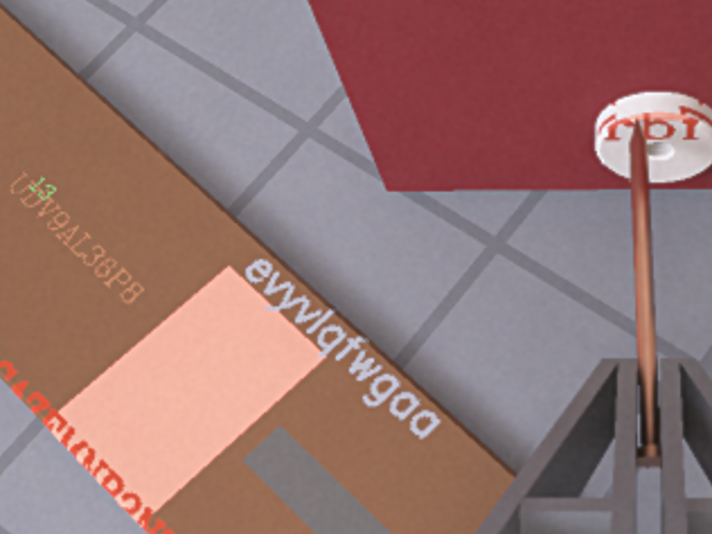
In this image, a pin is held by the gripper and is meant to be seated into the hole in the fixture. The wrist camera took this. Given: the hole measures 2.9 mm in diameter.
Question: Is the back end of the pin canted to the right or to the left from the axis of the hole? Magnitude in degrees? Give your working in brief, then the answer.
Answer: Tip at (637, 118)
30 mm back along its center line: (649, 407)
If it were straight, that would be at (636, 400)
The difference has a component of 13.2 px to the right
At about 11.07 px/mm, that's 13.2 / 11.07 = 1.2 mm
Its back end leans asin(1.2 / 30) = 2° that way, so its tip points to the left
Answer: Right, 2°
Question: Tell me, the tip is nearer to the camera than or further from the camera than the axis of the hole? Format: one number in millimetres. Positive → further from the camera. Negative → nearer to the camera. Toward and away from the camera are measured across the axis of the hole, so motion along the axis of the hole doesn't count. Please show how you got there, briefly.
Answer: Tip at (637, 118), hole at (658, 151)
Gap along the axis ≈ 0.2 mm
Pushed straight in, it lands at (637, 117)
Its miss has a component of 34.1 px nearer to the camera
Scale that way ≈ 5.58 px/mm
Offset = 34.1 / 5.58 = 6.1 mm
Answer: -6.1
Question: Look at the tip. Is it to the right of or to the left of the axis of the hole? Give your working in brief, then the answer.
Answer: Tip at (637, 118), hole at (658, 151)
Gap along the axis ≈ 0.2 mm
Pushed straight in, it lands at (637, 117)
Its miss has a component of 20.7 px to the left
Scale that way ≈ 9.85 px/mm
Offset = 20.7 / 9.85 = 2.1 mm
Answer: Left
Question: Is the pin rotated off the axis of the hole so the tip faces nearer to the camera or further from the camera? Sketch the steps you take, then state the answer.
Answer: If it were straight, the pin would be seen about 56° from end-on
It's seen about 59° from end-on
Its back end leans 59 - 56 = 3° further from the camera, so its tip points nearer to the camera
Answer: Nearer
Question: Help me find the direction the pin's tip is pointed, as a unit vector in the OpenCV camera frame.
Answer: [-0.04, -0.95, 0.32]
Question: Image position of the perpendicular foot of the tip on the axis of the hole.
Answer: (658, 152)
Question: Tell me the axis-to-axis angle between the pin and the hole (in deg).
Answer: 4°
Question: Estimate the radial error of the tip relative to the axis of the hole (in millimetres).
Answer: 6.5 mm
